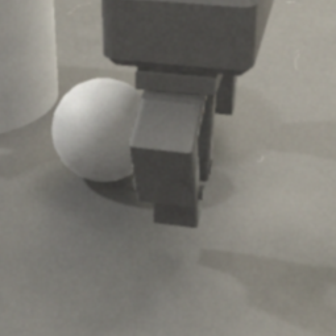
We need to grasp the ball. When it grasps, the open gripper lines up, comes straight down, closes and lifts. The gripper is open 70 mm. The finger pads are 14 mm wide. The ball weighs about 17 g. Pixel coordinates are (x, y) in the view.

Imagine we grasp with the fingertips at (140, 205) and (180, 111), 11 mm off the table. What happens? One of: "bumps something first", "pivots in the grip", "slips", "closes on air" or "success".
slips
